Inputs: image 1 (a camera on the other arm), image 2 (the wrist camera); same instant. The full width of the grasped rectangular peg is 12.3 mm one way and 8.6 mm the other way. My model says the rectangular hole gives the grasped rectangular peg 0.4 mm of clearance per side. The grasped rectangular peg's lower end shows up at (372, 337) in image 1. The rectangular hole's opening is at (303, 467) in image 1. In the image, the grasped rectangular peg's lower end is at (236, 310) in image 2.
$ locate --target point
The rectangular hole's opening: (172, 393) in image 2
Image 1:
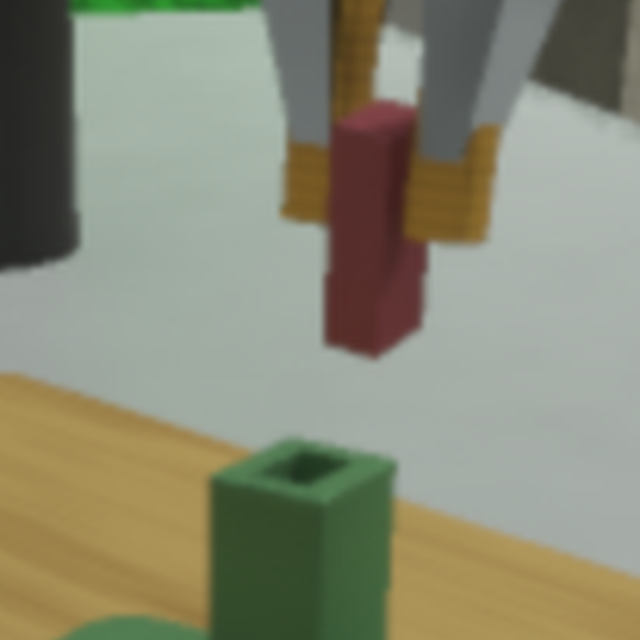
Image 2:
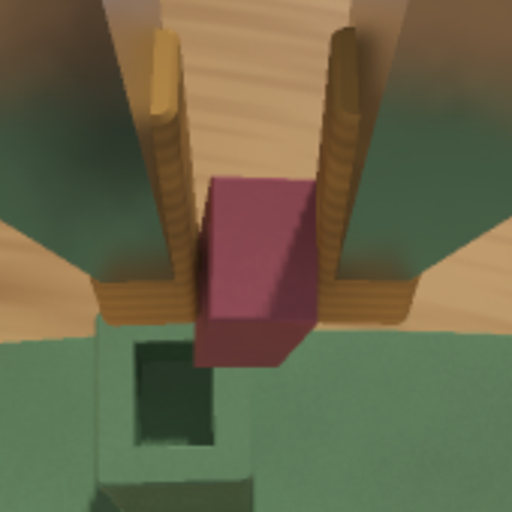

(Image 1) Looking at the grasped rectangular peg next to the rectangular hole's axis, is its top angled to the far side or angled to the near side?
near side

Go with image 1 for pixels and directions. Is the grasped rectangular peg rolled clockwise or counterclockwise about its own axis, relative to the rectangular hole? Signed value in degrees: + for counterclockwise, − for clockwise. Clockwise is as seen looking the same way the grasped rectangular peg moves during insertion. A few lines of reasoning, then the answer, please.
Across its tip, its midline runs from (345, 329) to (399, 345)
Matched to the rectangular hole, that would run from (345, 329) to (400, 345)
So it's rolled about 1° clockwise
Answer: -1

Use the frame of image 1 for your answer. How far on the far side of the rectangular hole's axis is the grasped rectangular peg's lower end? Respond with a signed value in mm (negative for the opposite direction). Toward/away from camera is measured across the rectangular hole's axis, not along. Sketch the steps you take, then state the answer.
Image 1: tip at (372, 337), rectangular hole at (303, 467)
Image 2: tip at (236, 310), rectangular hole at (172, 393)
Let g be the gap along the axis, d the offset away from image 1's camera, and s the offset to the right in image 1
s ≈ 9.0 mm
In image 1 it looks 17.0 mm out along the axis: 0.95 g + 0.3 d = 17.0
In image 2 it looks 6.6 mm out along the axis: 0.26 g + 0.93 d + 0.25 s = 6.6
Solving: g = 18.0 mm, d = -0.4 mm
Answer: -0.4

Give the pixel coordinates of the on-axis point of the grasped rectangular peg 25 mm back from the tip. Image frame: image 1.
(384, 144)

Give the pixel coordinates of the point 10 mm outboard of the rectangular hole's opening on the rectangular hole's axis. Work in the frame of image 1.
(305, 395)

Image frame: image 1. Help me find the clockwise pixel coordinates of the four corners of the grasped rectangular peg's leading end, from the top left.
(321, 345), (369, 313), (422, 329), (376, 362)

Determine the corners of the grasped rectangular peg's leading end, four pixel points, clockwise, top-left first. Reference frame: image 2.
(194, 254), (277, 255), (277, 368), (194, 367)

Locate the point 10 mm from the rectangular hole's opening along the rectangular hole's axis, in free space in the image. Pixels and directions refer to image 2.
(166, 371)

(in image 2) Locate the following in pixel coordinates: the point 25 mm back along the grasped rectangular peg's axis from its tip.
(260, 257)

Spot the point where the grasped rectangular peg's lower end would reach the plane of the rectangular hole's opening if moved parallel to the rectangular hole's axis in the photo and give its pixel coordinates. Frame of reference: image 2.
(238, 356)

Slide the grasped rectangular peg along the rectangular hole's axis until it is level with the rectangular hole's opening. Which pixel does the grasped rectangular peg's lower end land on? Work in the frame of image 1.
(366, 469)

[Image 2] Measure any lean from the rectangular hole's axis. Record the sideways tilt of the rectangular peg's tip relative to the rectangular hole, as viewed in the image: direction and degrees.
Left, 4°

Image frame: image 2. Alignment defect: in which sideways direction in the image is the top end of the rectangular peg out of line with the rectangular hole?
Right
